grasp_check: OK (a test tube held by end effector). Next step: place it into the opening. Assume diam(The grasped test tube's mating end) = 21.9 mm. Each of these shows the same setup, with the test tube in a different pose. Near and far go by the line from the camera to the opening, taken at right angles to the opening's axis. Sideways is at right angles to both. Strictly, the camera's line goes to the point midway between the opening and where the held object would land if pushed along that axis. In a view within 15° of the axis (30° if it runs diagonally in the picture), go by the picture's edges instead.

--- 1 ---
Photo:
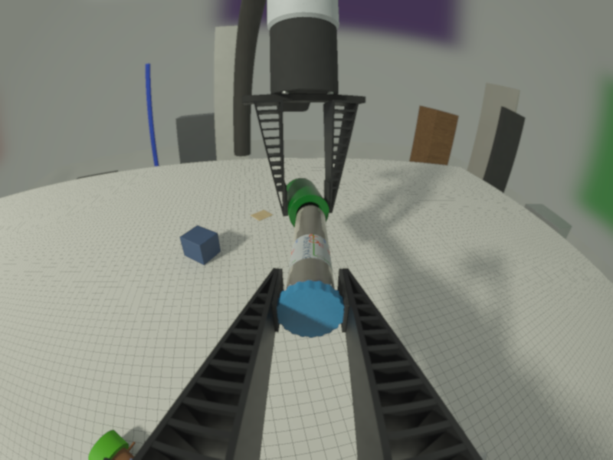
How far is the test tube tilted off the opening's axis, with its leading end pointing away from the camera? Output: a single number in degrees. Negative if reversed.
+8

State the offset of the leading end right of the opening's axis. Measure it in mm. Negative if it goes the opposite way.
-1

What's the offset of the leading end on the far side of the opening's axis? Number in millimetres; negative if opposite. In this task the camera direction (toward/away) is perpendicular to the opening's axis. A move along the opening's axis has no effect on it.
-4

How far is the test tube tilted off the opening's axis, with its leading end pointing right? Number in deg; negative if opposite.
+8

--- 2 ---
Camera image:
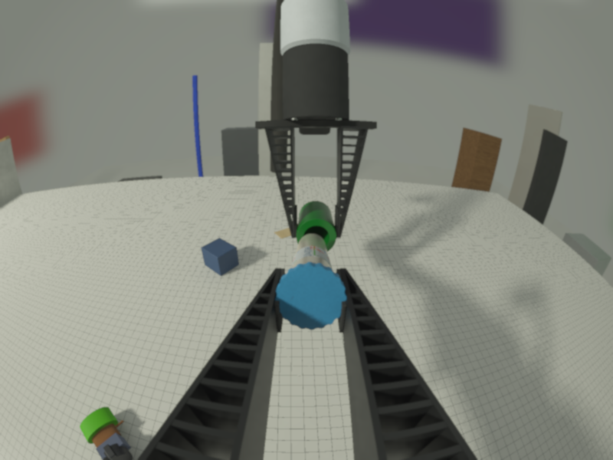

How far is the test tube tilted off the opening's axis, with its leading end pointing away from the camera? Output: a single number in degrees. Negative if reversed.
+16

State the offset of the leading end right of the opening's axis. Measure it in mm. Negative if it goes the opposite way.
-4

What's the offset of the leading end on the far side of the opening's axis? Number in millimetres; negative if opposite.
0

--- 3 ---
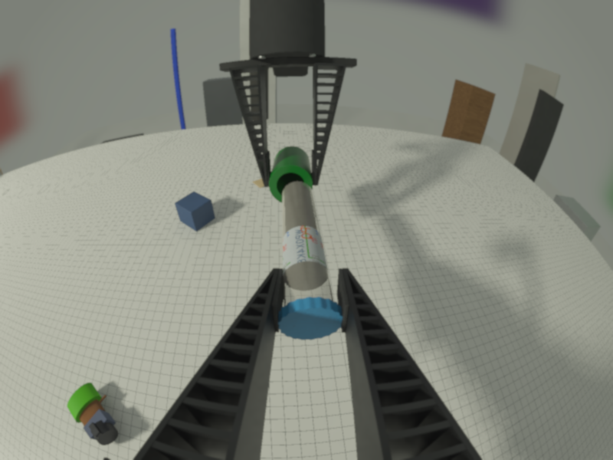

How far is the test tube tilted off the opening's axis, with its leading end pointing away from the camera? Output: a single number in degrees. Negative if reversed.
-3

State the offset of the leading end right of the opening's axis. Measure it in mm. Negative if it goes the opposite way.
+5

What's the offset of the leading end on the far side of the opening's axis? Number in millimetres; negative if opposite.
-1

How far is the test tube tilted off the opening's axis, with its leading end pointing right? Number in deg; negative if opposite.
-3

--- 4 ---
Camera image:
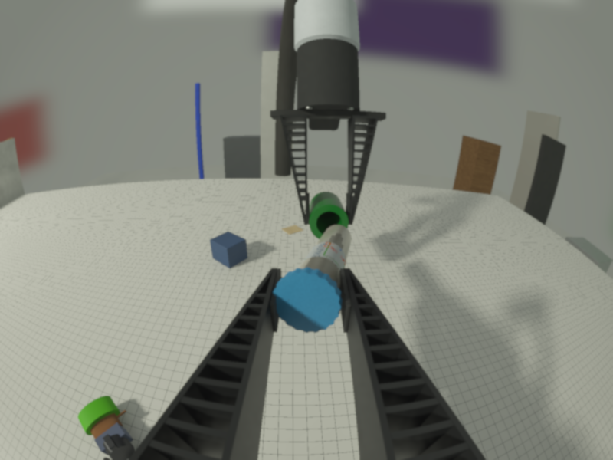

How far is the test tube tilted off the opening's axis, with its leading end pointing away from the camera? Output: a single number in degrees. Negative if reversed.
+11

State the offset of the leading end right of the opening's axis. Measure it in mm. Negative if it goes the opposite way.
+4

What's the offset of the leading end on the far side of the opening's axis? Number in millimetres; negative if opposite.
+4

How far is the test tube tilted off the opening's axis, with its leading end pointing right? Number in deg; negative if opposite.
+10

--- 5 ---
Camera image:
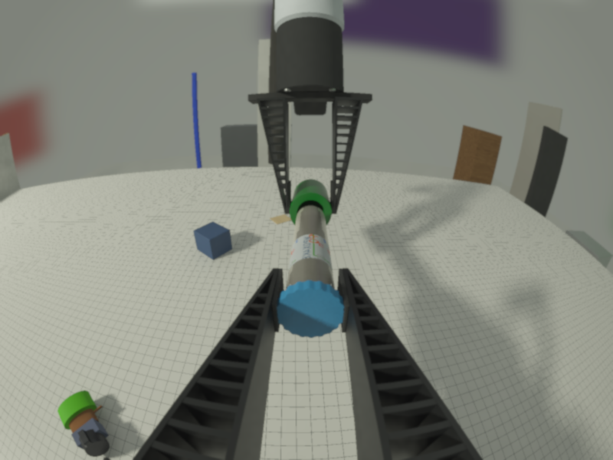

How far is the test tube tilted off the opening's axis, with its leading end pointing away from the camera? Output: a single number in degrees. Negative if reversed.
0

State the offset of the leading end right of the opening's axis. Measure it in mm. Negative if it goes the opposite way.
0

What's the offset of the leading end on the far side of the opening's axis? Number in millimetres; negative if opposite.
0

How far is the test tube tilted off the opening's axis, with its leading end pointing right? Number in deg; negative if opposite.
0
